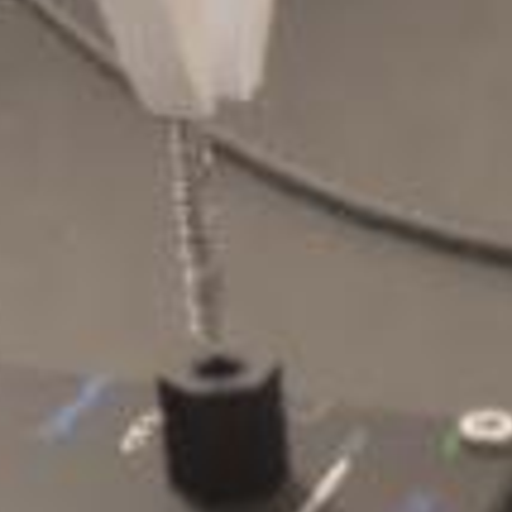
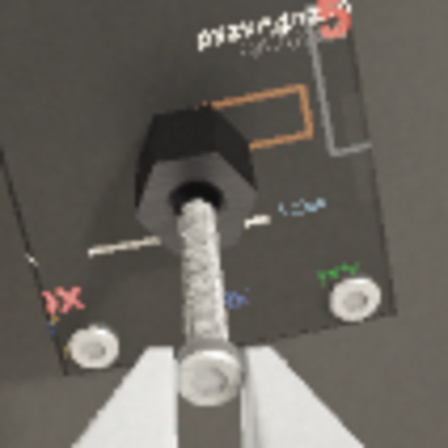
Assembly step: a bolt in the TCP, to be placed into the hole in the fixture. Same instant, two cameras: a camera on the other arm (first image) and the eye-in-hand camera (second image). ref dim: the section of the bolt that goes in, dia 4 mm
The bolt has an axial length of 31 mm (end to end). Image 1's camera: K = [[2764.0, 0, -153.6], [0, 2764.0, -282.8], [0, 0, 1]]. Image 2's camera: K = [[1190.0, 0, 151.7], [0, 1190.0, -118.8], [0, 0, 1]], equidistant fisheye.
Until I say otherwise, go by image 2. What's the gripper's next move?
It's lined up and straight, so push it straight in.
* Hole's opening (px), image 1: [217, 366]
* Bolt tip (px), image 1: [210, 337]
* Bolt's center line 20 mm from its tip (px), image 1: [193, 169]
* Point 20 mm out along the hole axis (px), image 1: [200, 198]
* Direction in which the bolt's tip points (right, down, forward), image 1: [0.12, 0.98, 0.18]
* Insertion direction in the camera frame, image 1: [0.12, 0.98, 0.18]
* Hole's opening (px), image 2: [196, 205]
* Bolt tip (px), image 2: [197, 215]
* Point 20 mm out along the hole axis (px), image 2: [203, 299]
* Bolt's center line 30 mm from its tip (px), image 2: [208, 373]
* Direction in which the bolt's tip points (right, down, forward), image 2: [0.00, -0.21, 0.98]
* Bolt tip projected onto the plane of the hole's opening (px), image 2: [196, 201]
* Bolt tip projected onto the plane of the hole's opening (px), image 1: [213, 365]
